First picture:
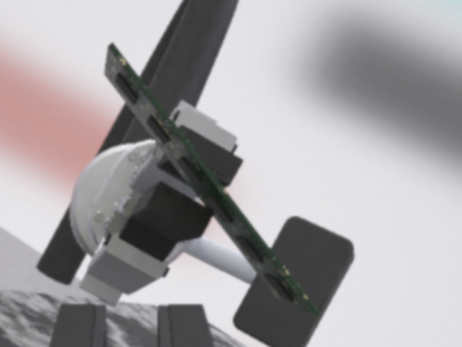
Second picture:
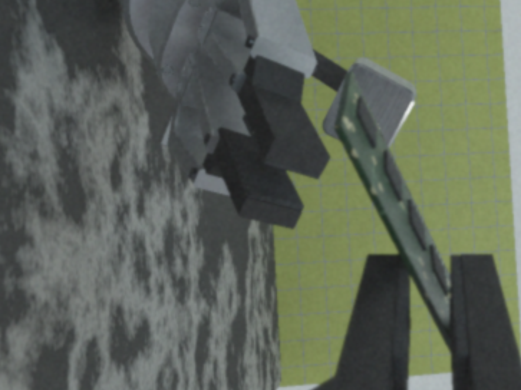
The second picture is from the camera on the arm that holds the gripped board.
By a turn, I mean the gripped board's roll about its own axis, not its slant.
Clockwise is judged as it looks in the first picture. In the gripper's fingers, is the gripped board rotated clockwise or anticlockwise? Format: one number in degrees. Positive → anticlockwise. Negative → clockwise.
-22
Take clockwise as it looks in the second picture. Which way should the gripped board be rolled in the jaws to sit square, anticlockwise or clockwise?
Clockwise
